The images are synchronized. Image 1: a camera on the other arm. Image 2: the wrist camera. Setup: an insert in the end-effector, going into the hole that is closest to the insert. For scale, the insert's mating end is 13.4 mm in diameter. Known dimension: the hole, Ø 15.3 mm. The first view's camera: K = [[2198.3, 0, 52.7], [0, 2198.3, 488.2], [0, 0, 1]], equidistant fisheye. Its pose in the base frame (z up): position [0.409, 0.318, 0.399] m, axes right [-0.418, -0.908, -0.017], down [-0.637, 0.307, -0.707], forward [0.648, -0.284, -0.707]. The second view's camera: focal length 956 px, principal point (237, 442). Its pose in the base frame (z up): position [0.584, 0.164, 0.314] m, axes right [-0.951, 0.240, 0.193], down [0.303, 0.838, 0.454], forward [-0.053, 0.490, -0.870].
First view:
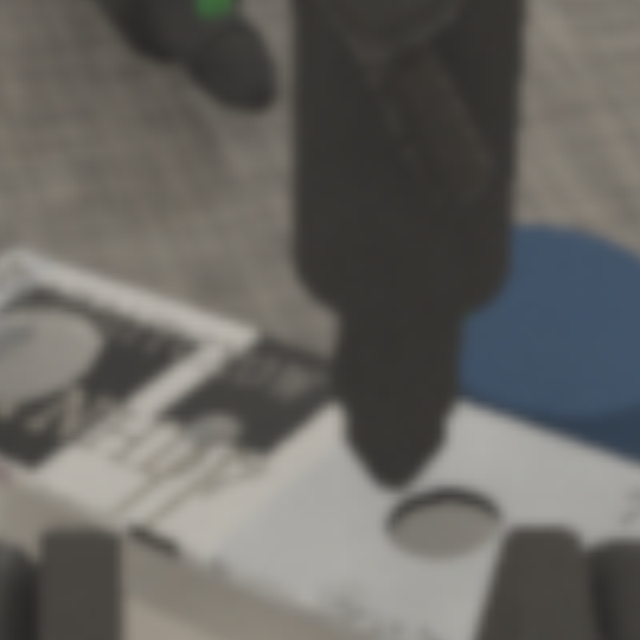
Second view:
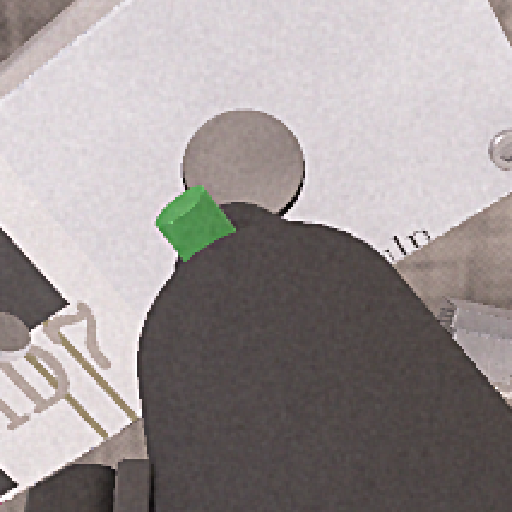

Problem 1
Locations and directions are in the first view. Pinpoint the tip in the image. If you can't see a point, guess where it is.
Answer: (393, 476)
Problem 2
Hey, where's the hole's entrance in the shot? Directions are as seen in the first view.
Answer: (443, 522)
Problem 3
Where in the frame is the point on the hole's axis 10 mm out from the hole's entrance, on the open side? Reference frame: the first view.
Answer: (437, 460)
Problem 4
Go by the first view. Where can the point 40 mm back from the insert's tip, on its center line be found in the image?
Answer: (402, 221)
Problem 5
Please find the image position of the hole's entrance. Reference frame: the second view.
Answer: (243, 172)
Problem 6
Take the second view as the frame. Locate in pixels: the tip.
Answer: (227, 239)
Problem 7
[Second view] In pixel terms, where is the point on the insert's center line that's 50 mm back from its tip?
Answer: (319, 450)
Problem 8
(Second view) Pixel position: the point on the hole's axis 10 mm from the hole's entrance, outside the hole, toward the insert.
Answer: (244, 202)
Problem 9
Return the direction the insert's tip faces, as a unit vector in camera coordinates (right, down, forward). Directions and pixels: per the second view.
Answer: [-0.15, -0.50, 0.85]
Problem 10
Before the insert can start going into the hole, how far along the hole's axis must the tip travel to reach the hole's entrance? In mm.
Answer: 7.8 mm
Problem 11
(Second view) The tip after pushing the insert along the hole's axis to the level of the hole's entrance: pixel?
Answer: (227, 214)
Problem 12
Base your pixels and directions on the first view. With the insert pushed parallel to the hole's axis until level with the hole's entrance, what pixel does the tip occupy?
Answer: (398, 524)
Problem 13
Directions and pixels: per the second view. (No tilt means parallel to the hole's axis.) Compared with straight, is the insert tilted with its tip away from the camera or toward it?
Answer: It's tilted with its tip away from the camera.
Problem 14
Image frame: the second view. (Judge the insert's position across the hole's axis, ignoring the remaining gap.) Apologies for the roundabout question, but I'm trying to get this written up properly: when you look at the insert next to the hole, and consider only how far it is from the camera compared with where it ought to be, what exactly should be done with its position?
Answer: Move it closer to the camera
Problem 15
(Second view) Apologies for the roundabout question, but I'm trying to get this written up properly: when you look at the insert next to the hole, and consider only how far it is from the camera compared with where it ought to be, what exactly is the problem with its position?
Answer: It's too far from the camera
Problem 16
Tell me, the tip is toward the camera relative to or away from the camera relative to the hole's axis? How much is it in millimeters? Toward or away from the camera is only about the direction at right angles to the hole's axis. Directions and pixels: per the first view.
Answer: away, 0.6 mm
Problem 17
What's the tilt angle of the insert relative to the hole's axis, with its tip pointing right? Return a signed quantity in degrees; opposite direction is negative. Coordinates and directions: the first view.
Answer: -7
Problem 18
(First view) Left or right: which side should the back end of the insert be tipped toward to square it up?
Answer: Left
